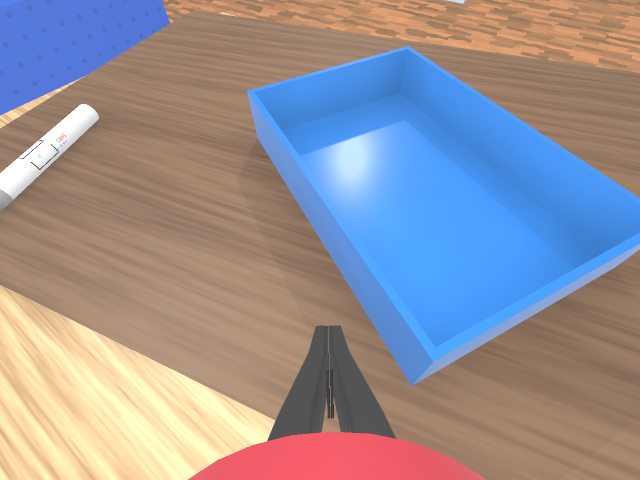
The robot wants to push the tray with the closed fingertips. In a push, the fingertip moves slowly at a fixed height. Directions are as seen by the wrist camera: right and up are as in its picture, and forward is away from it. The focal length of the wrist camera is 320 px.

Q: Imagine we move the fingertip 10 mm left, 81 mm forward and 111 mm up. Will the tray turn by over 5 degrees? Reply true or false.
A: true

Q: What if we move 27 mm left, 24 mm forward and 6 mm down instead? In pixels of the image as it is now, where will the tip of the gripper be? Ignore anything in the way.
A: (270, 341)

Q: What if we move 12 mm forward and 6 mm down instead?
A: (328, 350)

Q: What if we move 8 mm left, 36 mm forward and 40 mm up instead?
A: (311, 246)

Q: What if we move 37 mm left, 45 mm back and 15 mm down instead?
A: (195, 458)

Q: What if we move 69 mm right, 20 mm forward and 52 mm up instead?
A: (474, 220)

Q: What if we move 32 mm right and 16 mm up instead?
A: (408, 305)
